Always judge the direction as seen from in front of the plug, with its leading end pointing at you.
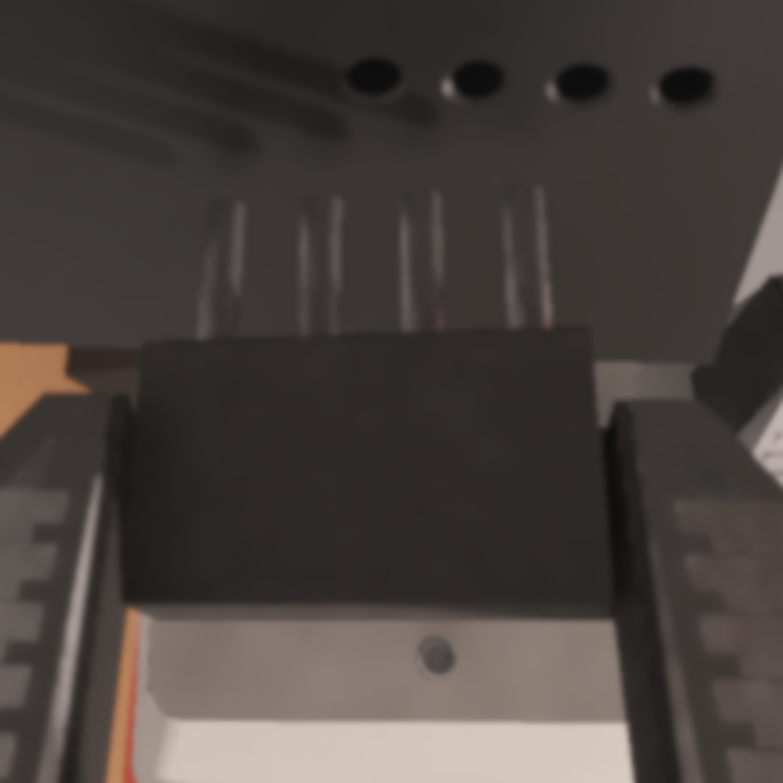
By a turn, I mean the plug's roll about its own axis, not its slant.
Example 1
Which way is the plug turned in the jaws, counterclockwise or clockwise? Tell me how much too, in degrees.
clockwise, 9 degrees
